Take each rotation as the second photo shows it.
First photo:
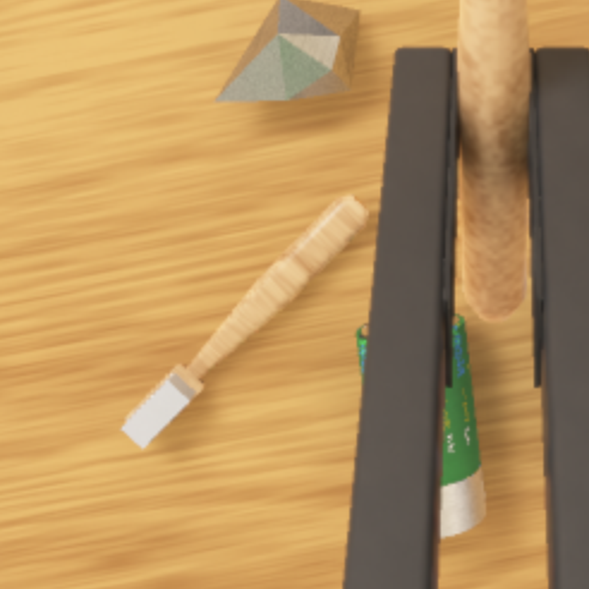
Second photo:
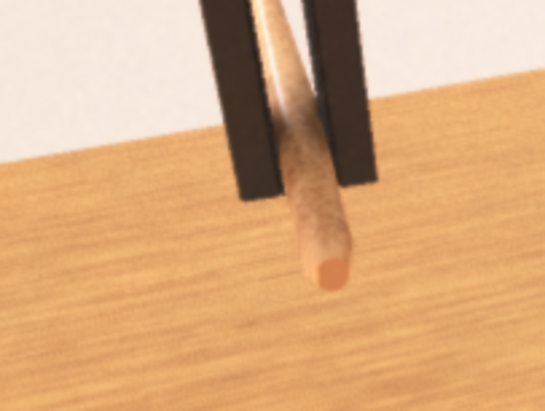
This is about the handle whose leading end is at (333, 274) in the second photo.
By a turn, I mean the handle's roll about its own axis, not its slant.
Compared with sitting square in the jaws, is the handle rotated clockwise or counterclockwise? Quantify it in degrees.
Clockwise, 5°
